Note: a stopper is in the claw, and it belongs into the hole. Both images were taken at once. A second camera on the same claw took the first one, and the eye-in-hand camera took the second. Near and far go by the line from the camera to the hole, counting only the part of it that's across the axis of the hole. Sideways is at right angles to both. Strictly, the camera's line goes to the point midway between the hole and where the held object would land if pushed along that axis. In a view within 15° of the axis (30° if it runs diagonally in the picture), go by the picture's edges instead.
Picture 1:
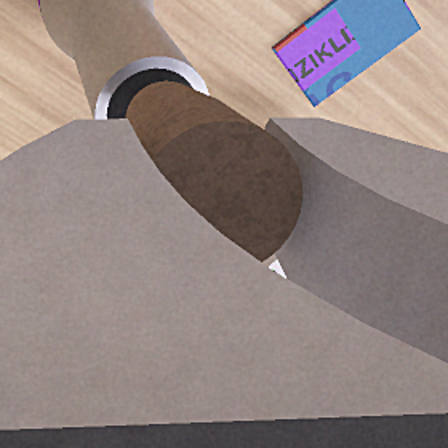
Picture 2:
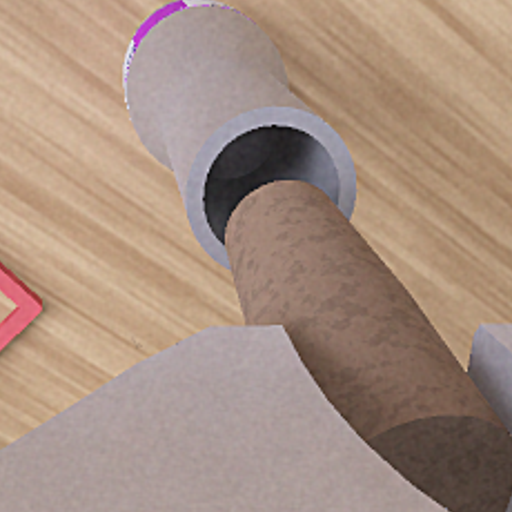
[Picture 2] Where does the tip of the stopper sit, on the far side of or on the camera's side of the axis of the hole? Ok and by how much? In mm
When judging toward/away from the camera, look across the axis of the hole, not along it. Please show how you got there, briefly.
Picture 2: leading end at (281, 233), hole at (271, 195)
Picture 1: leading end at (164, 120), hole at (152, 112)
Let g be the gap along the axis, d the offset away from picture 2's camera, and s the offset to the right in picture 2
s ≈ -1.2 mm
In picture 2 it looks 3.9 mm out along the axis: 0.3 g + 0.95 d + 0.02 s = 3.9
In picture 1 it looks 2.0 mm out along the axis: 0.44 g - 0.9 d + 0.06 s = 2.0
Solving: g = 8.0 mm, d = 1.6 mm
Answer: Far side, 1.6 mm

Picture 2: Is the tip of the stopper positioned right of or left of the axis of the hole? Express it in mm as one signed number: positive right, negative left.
-1.2

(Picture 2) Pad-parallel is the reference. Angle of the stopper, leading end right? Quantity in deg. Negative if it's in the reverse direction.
-6

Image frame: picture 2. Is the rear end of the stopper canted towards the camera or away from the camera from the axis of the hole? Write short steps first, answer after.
If it were straight, the stopper would be seen about 19° from end-on
It's seen about 33° from end-on
Its rear end leans 33 - 19 = 14° away from the camera, so its leading end points towards the camera
Answer: Away
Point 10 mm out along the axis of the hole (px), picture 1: (165, 137)
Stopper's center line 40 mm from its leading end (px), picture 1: (217, 196)
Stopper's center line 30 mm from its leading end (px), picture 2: (369, 404)
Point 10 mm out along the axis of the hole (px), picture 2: (286, 219)
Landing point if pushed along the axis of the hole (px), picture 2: (269, 213)
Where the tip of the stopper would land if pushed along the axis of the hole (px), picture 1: (154, 101)
